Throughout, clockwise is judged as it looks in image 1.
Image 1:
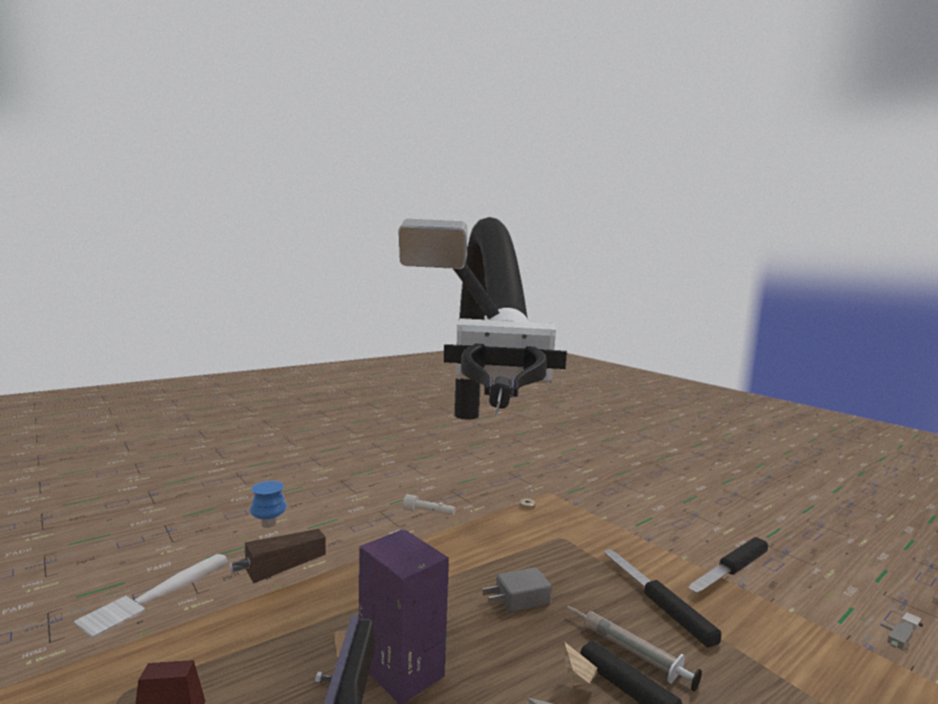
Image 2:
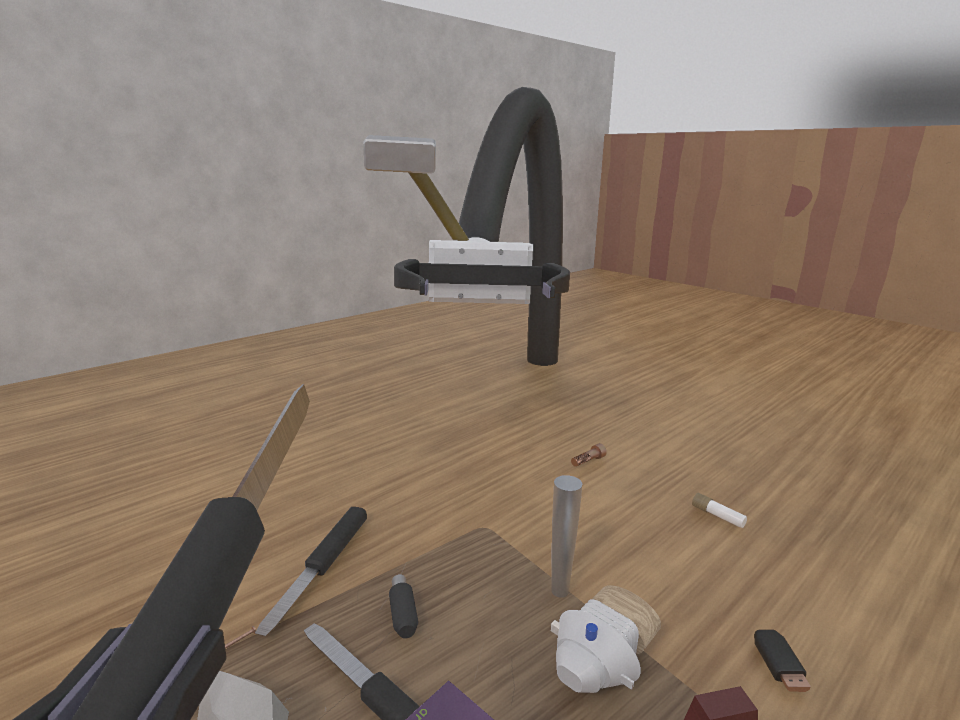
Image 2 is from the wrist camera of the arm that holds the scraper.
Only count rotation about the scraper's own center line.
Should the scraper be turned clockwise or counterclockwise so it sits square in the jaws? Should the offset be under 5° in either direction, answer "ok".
counterclockwise
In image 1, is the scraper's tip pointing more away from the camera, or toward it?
toward
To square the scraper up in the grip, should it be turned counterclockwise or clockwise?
counterclockwise
